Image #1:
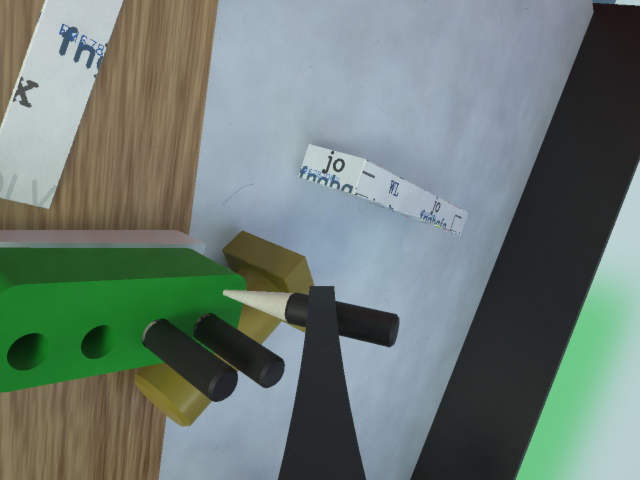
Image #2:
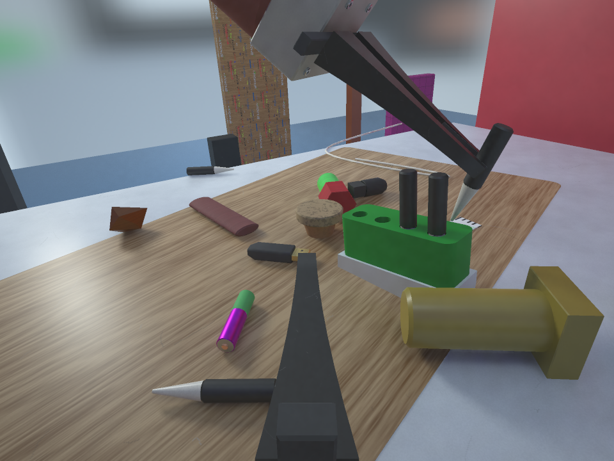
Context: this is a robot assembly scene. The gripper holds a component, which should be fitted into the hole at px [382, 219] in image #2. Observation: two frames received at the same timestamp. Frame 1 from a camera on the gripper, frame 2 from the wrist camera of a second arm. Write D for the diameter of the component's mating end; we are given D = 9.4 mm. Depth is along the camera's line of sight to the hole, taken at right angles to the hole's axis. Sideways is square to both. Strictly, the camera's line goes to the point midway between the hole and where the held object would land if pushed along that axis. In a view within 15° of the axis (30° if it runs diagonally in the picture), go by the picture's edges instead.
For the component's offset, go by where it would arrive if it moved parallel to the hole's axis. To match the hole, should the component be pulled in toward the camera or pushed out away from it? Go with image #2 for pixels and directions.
Pushed out
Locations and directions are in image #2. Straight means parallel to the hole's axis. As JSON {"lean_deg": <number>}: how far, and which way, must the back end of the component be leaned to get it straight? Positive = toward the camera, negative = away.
{"lean_deg": -6}
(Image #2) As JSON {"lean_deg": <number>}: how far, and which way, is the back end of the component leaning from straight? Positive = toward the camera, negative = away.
{"lean_deg": 6}
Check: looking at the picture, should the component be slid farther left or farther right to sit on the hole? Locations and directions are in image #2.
Farther left
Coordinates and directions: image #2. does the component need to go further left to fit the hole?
yes
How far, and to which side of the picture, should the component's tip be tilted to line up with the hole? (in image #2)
22° to the right
